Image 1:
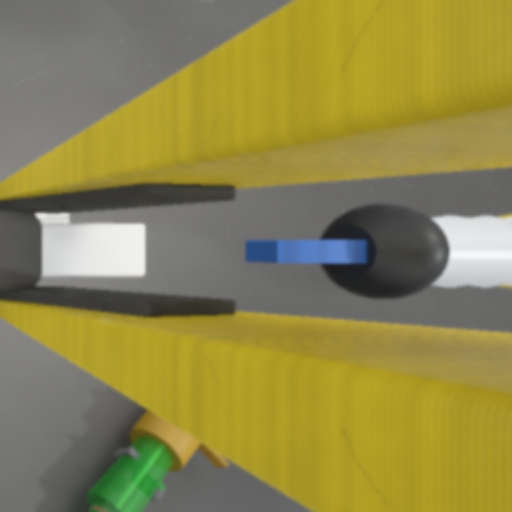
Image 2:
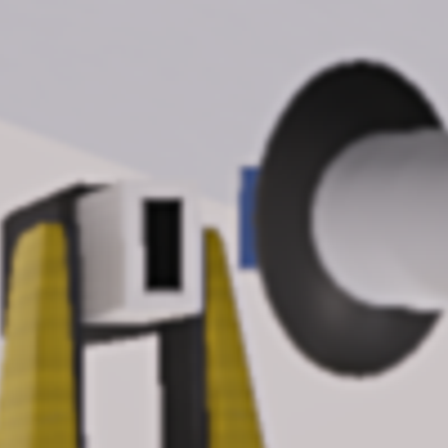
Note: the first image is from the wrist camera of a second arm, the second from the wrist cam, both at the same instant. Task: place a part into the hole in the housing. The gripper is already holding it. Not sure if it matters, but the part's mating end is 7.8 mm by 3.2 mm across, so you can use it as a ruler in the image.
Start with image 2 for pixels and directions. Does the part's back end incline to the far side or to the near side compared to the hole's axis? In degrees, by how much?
Near side, 2 degrees
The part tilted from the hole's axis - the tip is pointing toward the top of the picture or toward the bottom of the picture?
Up
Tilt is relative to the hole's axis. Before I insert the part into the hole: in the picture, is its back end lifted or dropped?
Dropped
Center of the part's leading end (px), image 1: [260, 251]
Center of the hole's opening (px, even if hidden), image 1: [120, 250]
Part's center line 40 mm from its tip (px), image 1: [497, 251]
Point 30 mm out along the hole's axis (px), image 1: [300, 250]
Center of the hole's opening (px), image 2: [162, 245]
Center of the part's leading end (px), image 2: [257, 218]
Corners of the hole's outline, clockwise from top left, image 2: [141, 196], [182, 197], [184, 293], [142, 293]
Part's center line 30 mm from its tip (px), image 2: [424, 219]
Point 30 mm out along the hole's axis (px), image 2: [288, 208]
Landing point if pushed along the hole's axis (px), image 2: [165, 245]
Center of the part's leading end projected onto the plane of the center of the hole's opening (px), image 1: [120, 251]
